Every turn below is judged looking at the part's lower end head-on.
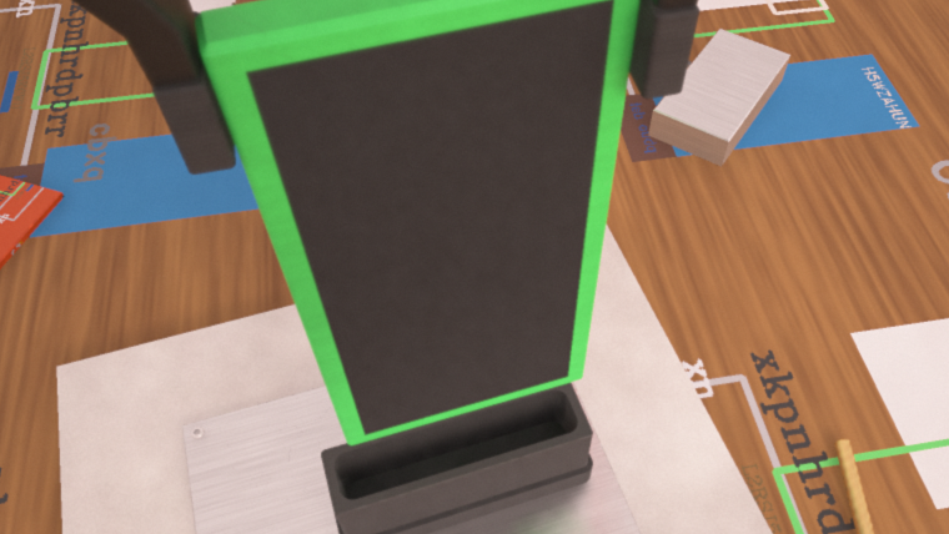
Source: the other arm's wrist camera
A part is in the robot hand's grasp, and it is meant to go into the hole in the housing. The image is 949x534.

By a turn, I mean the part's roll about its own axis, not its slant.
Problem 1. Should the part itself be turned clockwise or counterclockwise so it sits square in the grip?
counterclockwise
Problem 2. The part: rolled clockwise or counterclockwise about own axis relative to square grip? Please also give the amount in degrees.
4° clockwise
